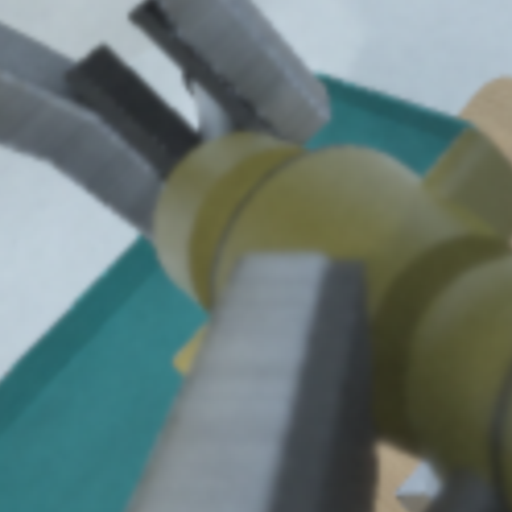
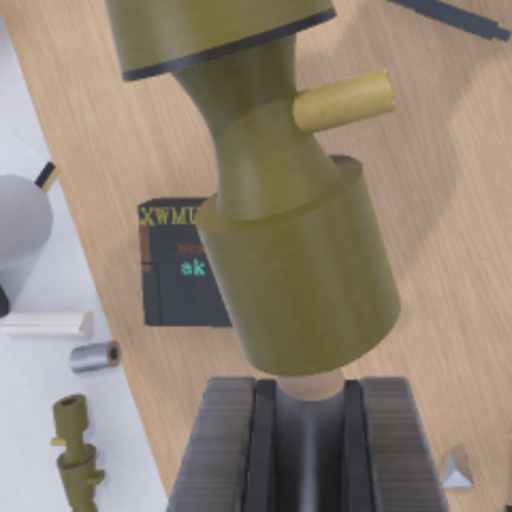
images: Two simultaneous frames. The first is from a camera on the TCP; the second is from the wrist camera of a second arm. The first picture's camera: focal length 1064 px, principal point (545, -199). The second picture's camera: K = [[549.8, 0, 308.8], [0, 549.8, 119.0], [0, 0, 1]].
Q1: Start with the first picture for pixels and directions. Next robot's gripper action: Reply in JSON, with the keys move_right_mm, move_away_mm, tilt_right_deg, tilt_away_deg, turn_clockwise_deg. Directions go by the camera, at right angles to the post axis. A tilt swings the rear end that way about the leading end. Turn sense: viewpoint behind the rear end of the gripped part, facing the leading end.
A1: {"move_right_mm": 1.3, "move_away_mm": 0.2, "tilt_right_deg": -13, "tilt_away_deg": 12, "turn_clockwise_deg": 0}
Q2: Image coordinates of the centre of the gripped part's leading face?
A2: (236, 214)
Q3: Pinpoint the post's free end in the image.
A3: (241, 184)
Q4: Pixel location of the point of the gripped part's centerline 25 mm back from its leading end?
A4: (310, 257)
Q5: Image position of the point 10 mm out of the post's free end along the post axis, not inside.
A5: (249, 222)
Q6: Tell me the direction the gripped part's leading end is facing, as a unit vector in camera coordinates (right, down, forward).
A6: [-0.52, 0.17, 0.84]
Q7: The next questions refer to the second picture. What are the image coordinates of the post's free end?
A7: (310, 378)
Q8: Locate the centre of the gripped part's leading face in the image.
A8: (321, 319)
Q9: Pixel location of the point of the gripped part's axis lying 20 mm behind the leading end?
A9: (265, 150)
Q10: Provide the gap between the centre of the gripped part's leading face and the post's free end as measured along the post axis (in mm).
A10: 7.6 mm
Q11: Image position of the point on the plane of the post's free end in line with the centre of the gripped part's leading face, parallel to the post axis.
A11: (319, 382)
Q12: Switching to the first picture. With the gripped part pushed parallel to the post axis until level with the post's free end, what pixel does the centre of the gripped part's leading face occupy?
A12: (230, 186)
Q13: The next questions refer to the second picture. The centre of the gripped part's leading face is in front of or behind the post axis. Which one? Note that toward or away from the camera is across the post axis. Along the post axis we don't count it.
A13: in front
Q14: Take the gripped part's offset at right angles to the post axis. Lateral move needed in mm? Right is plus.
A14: -1.0 mm
